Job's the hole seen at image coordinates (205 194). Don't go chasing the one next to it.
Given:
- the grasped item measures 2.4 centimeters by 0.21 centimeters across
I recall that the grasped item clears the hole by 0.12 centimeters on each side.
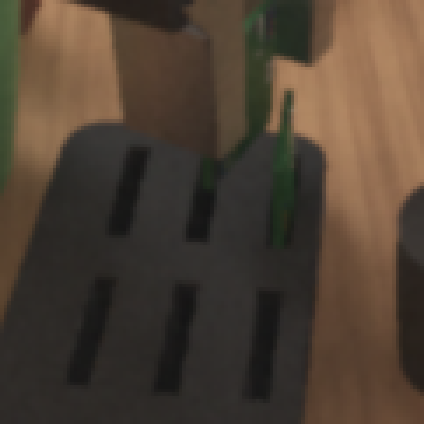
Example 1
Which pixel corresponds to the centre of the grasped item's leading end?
(238, 153)

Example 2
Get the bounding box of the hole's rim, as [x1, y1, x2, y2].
[185, 151, 224, 241]

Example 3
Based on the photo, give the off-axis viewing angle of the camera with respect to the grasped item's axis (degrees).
46

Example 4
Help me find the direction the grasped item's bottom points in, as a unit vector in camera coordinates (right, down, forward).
[-0.03, 0.77, 0.64]

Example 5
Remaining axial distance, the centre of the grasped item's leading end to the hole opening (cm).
0.75 cm

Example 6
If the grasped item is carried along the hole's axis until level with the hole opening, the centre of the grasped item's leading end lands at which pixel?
(239, 181)

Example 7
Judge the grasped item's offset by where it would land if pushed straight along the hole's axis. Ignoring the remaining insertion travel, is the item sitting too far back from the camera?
Yes.

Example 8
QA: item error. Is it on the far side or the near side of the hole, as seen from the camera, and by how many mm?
Far side, 3.7 mm

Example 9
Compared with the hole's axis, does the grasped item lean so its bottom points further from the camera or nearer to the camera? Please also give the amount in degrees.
2° further

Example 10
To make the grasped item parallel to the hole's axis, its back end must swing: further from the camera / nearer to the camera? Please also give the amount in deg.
2° further

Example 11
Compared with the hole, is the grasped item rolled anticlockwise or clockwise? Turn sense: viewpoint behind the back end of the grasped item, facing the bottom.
clockwise
